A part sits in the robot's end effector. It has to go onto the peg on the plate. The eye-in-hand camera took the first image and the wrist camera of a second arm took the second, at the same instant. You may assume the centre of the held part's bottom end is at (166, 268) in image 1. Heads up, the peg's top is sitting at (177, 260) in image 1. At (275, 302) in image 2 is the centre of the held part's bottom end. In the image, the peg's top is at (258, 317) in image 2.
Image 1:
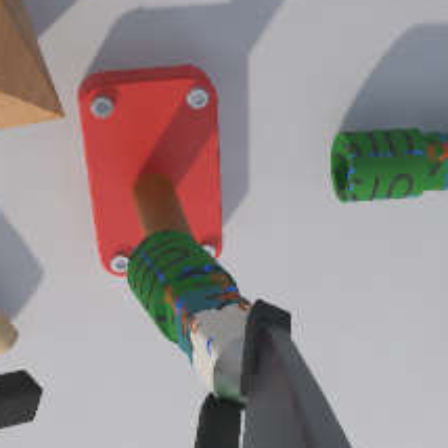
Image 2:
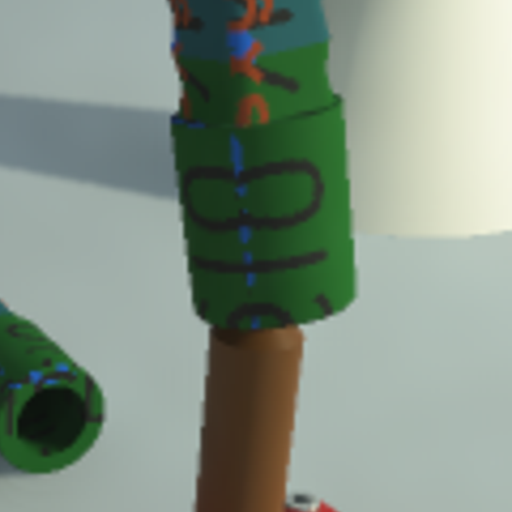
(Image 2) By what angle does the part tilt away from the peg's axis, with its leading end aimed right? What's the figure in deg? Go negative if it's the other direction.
+11
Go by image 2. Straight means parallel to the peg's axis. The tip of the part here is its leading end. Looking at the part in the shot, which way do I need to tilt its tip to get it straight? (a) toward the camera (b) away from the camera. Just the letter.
b
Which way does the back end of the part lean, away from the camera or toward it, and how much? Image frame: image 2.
Away from the camera, 2 degrees.
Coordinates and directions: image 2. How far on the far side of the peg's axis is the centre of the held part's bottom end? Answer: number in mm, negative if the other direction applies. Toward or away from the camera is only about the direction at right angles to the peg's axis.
-2.7
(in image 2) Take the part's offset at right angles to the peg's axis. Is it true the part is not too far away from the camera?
Yes
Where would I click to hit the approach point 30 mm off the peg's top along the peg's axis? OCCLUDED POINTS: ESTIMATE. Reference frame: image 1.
(201, 329)
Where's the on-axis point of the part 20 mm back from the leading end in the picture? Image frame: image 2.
(258, 136)
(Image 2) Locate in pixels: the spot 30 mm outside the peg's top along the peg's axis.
(284, 70)
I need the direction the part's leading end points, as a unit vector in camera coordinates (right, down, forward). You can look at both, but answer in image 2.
[0.12, 0.89, 0.44]
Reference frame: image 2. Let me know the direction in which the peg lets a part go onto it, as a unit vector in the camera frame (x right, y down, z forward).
[-0.07, 0.87, 0.50]
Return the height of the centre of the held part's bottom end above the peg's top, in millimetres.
3.2
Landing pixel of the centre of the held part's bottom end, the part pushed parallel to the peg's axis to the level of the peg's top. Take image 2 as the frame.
(272, 327)
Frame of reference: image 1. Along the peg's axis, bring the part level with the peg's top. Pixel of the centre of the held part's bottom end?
(164, 262)
